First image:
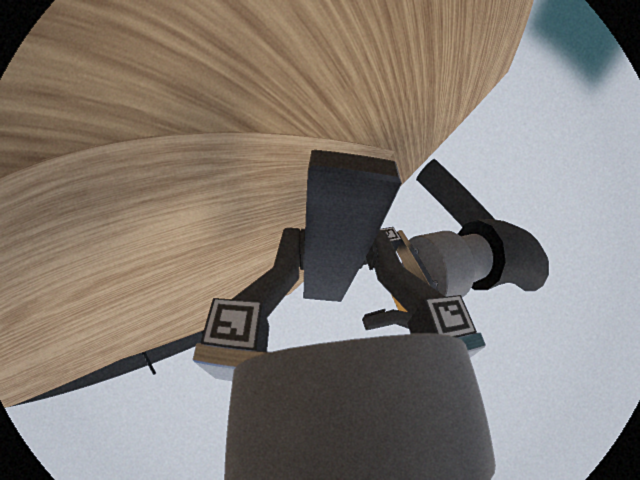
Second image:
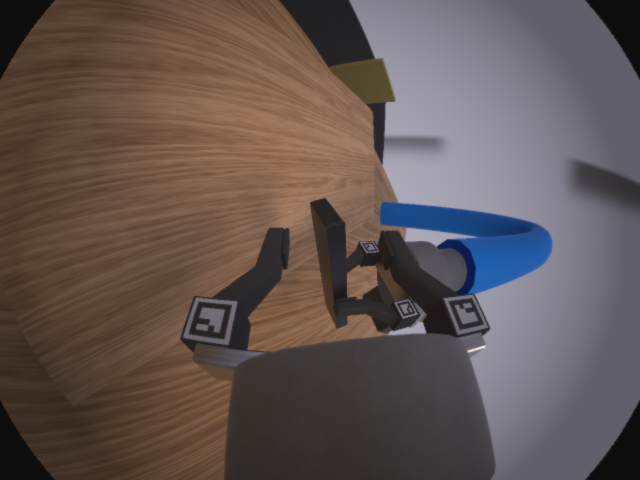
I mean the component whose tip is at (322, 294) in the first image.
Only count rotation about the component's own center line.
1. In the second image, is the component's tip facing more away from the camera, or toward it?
Toward
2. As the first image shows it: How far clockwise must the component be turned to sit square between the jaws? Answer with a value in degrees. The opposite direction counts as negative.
-5
